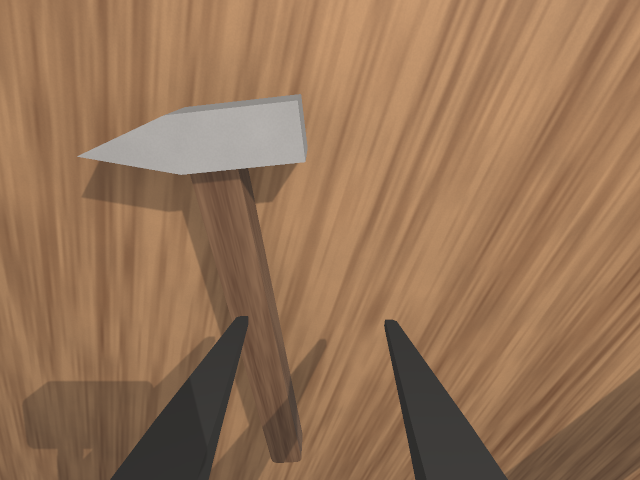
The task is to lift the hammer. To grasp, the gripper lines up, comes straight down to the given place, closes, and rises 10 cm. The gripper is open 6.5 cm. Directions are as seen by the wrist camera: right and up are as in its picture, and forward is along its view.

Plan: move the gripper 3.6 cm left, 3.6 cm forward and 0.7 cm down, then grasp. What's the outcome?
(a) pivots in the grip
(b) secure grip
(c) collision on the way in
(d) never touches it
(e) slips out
a

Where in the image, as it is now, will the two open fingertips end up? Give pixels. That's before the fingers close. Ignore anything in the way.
[198, 316] and [310, 319]

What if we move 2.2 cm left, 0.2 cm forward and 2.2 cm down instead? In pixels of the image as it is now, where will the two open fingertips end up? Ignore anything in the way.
[204, 363] and [338, 367]

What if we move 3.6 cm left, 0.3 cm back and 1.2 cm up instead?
[171, 296] and [309, 299]

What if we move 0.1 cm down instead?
[248, 322] and [384, 325]
